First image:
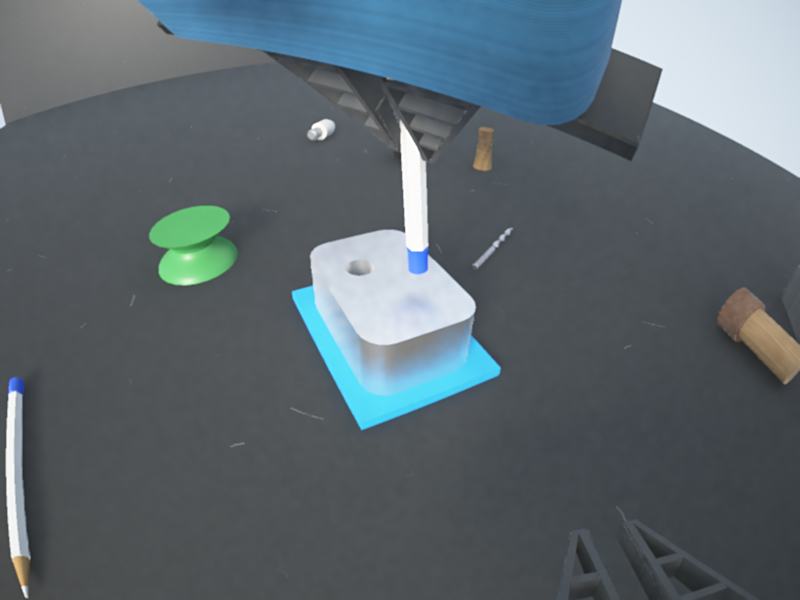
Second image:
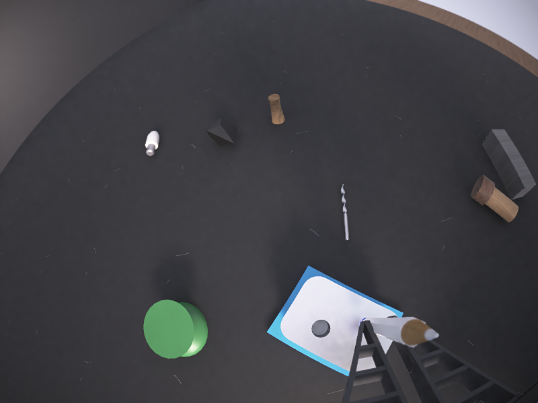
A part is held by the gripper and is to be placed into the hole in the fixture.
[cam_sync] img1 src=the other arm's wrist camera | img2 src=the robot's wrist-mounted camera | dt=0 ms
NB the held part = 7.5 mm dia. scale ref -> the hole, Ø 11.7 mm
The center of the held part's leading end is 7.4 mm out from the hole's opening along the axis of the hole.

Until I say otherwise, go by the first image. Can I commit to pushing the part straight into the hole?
No. Swing the part's rear end 4° to the right and 2° nearer to the camera, pivoting on its leading end. Shift the part 22.6 mm to the left and 13.1 mm further from the camera. Then guide it straight in.
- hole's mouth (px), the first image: [359, 267]
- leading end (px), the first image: [418, 271]
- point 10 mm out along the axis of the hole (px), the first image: [358, 246]
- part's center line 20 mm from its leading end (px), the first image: [416, 222]
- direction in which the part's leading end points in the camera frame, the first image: [0.05, 0.81, 0.58]
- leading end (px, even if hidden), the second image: [364, 323]
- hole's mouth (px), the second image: [320, 328]
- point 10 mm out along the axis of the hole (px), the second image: [321, 329]
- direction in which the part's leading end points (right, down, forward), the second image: [0.25, 0.47, 0.85]
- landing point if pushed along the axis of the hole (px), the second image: [362, 323]
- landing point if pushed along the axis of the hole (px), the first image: [417, 287]
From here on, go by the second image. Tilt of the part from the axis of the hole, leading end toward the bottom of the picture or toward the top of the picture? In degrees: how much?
0°
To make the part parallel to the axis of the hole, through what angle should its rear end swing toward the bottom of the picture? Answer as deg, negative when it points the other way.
0
